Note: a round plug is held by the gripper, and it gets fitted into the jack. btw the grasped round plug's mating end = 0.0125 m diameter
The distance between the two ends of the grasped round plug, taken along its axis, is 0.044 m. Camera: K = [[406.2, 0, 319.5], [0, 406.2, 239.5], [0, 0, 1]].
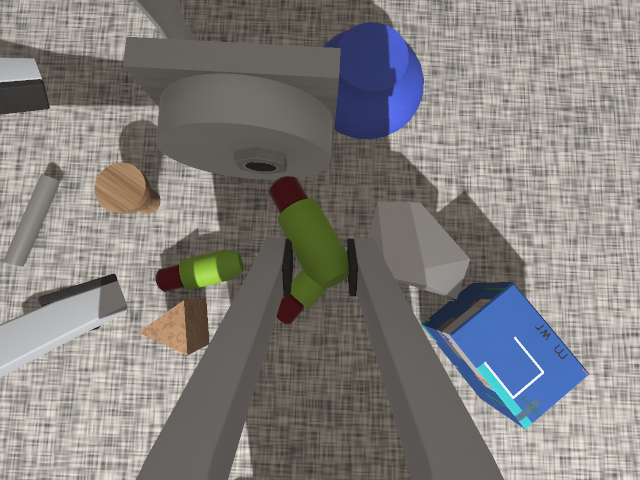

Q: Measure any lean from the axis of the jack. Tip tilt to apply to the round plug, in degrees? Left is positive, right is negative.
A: -28°

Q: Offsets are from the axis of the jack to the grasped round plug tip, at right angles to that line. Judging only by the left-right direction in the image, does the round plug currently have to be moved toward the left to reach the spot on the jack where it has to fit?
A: Yes

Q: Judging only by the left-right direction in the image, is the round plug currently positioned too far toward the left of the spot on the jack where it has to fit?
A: No

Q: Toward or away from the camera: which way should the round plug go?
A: Away from the camera

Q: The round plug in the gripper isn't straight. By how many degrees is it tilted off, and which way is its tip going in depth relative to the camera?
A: 20°, tip away from the camera
